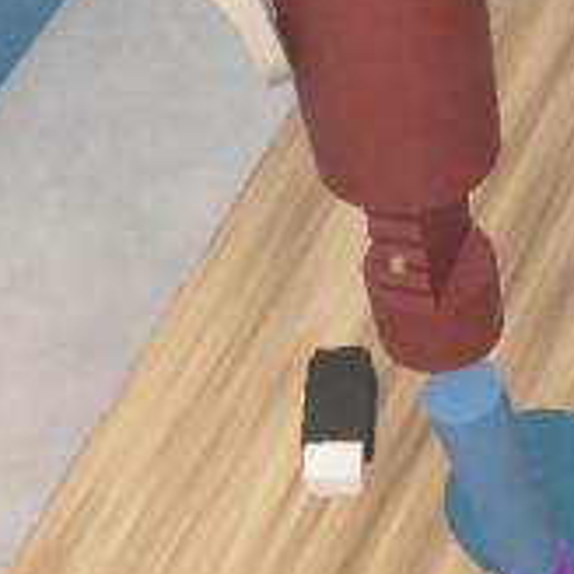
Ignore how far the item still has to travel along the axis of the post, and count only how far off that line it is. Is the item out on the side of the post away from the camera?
Yes
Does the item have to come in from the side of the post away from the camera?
Yes
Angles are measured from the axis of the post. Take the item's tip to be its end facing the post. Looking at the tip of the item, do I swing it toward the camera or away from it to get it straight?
Away
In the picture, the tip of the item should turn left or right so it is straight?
right
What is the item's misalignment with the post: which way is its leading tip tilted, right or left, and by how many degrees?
Left, 9 degrees
